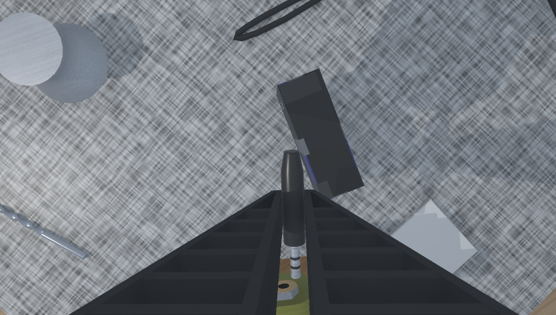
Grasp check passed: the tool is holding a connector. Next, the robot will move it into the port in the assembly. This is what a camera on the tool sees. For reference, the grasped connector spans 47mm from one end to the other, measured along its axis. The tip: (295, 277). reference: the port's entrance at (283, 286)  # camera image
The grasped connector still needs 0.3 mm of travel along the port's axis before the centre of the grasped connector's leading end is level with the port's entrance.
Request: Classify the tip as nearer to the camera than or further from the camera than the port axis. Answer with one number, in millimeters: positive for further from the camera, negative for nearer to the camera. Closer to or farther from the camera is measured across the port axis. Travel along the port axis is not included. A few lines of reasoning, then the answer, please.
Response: Tip at (295, 277), port at (283, 286)
Gap along the axis ≈ 0.3 mm
Pushed straight in, it lands at (295, 278)
Its miss has a component of 6.3 px further from the camera
Scale that way ≈ 1.27 px/mm
Offset = 6.3 / 1.27 = 5.0 mm
Answer: 5.0
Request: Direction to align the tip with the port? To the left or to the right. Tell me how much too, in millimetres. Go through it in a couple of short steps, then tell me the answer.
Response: Tip at (295, 277), port at (283, 286)
Gap along the axis ≈ 0.3 mm
Pushed straight in, it lands at (295, 278)
Its miss has a component of 13.0 px to the right
Scale that way ≈ 2.81 px/mm
Offset = 13.0 / 2.81 = 4.6 mm
Answer: 4.6 mm left
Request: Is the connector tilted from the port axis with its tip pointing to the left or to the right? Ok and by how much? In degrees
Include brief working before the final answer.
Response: Tip at (295, 277)
30 mm back along its center line: (293, 198)
If it were straight, that would be at (286, 196)
The difference has a component of 5.8 px to the right
At about 2.85 px/mm, that's 5.8 / 2.85 = 2.0 mm
Its back end leans asin(2.0 / 30) = 4° that way, so its tip points to the left
Answer: 4° left
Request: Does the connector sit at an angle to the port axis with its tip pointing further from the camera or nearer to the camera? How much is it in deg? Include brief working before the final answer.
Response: If it were straight, the connector would be seen about 66° from end-on
It's seen about 58° from end-on
Its back end leans 66 - 58 = 8° nearer to the camera, so its tip points further from the camera
Answer: 8° further
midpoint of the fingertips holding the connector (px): (293, 203)
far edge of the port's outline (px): (283, 283)
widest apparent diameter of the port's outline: 11 px
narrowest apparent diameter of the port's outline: 5 px
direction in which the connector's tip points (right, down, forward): [0.04, 0.98, 0.20]
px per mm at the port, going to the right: 2.9
